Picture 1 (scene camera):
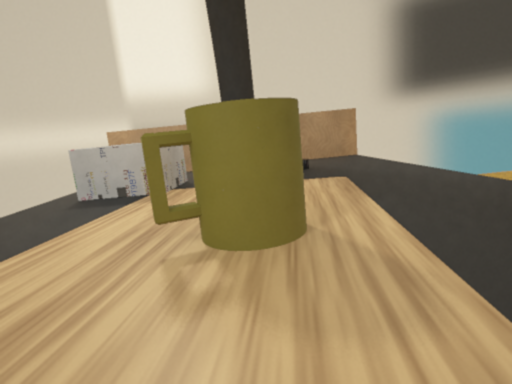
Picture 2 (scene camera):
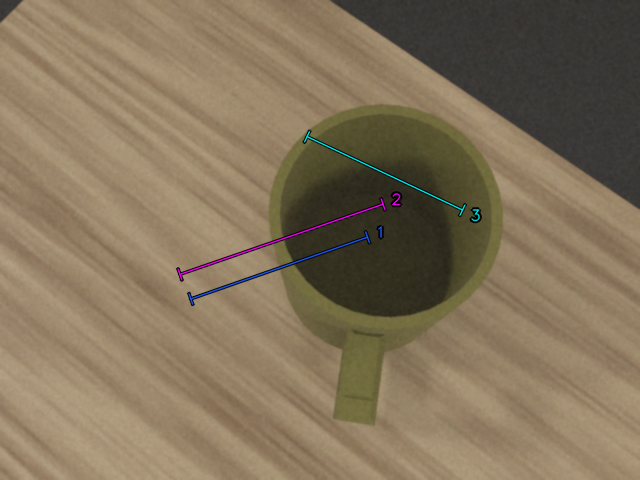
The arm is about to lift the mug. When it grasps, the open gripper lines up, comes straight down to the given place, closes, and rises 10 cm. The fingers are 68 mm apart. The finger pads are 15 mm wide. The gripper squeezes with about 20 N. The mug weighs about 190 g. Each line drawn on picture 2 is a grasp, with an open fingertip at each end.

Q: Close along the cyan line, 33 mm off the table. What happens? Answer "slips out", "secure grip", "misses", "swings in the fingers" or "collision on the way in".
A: collision on the way in
